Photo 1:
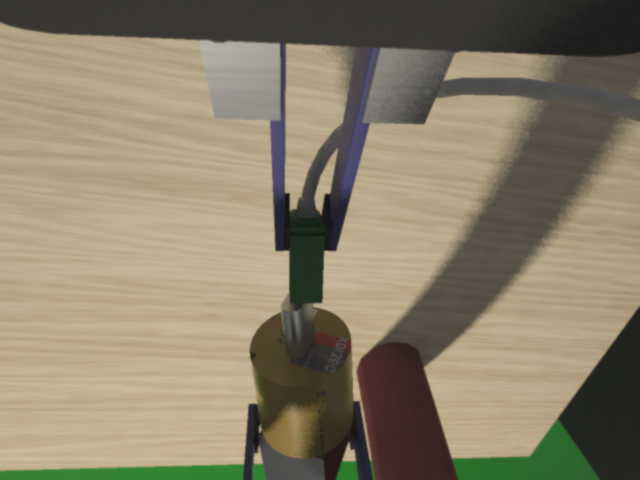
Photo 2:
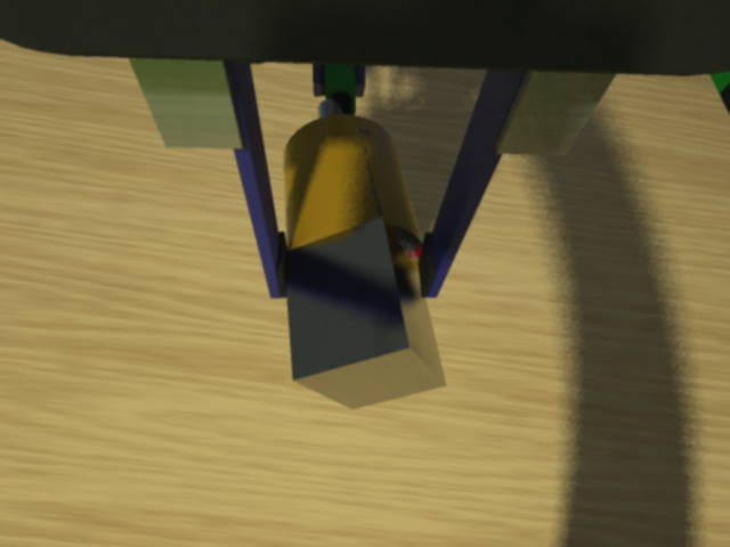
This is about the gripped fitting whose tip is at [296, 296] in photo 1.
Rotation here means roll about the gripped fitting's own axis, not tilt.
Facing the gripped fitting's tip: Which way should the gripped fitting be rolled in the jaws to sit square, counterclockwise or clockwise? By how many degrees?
25° counterclockwise

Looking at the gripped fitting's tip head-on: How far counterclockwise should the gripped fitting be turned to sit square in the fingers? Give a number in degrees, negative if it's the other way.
25
